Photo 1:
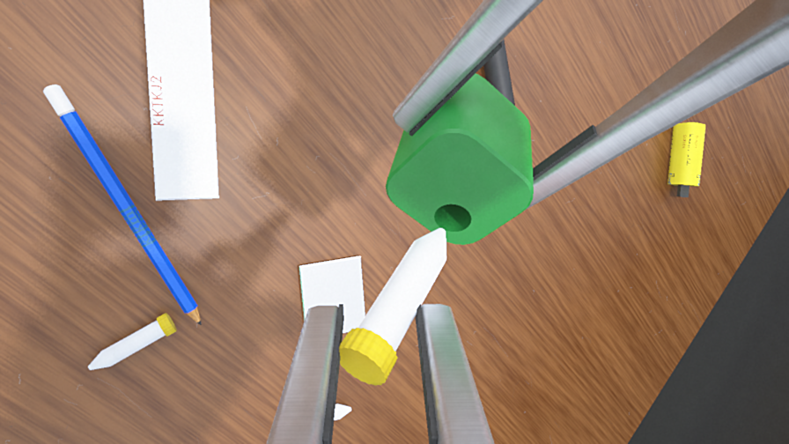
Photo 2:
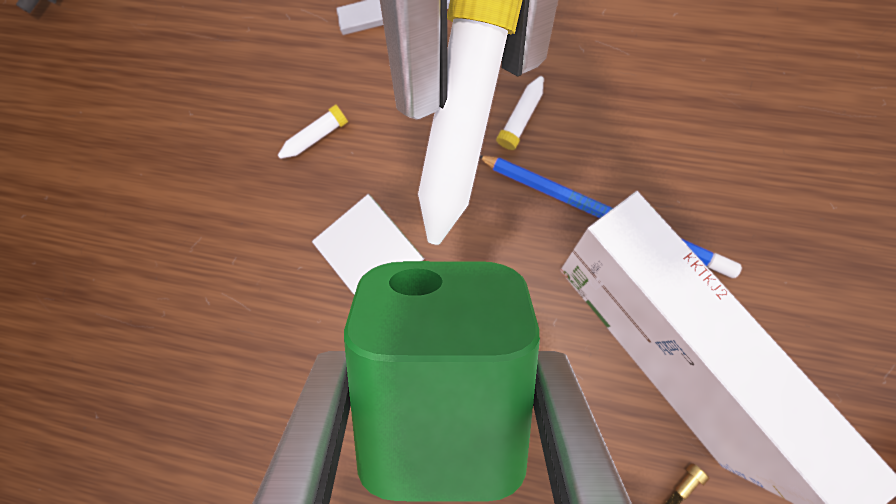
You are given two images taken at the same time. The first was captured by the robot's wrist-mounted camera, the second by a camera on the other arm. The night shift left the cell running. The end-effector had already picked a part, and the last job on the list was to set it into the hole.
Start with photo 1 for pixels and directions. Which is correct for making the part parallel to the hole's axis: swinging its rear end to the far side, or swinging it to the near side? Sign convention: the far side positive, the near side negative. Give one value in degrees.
-1

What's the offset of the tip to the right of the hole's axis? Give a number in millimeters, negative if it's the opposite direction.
-2.4

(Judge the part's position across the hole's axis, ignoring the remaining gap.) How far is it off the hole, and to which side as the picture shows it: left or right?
2.4 mm to the left

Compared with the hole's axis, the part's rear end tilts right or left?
Left

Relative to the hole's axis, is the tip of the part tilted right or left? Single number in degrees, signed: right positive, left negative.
+15

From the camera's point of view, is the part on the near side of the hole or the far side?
The near side.

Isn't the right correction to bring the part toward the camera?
No

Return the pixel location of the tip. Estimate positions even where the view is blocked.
[441, 231]

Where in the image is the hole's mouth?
[452, 218]

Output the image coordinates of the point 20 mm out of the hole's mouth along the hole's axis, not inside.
[444, 271]

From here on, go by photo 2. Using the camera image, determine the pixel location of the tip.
[433, 242]

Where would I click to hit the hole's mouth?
[415, 281]

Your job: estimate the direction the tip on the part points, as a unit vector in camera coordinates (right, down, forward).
[-0.21, 0.94, 0.28]

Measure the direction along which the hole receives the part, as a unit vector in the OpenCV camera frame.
[0.00, 0.90, 0.44]

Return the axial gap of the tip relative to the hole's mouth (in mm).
9.0 mm

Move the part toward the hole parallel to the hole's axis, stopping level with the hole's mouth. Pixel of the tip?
[434, 283]

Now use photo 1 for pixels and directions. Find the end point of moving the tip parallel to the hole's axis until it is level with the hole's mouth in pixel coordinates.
[445, 209]
